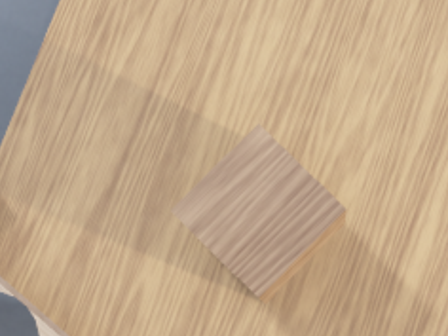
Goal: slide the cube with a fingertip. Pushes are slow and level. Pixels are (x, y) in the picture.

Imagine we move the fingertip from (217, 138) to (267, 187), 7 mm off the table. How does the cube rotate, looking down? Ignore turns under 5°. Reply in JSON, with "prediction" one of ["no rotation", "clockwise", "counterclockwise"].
{"prediction": "clockwise"}
